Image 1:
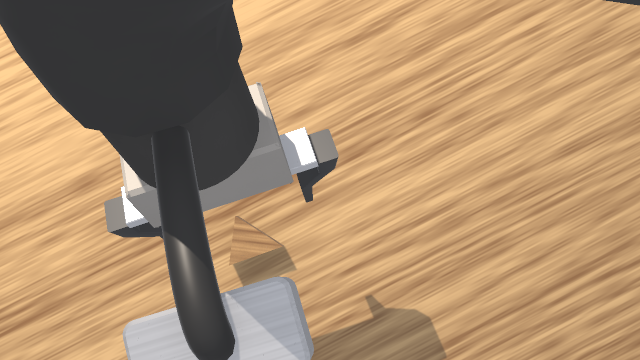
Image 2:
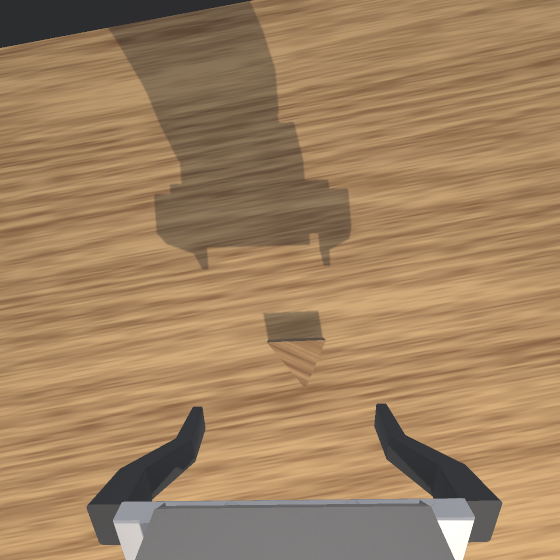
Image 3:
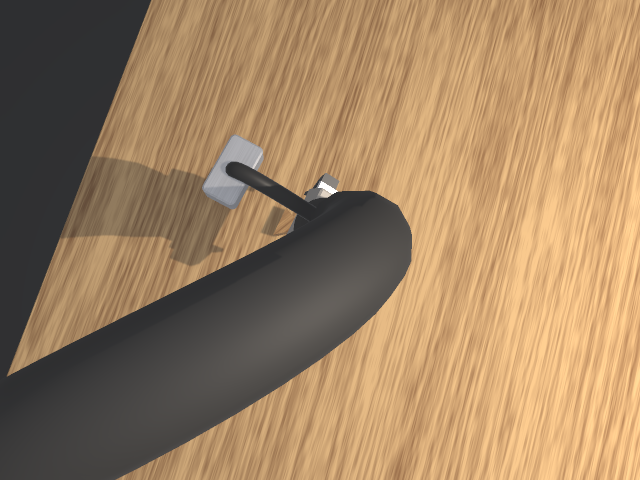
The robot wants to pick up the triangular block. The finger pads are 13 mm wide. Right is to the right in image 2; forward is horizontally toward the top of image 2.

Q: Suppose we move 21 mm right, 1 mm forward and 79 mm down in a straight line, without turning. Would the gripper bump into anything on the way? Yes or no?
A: Yes
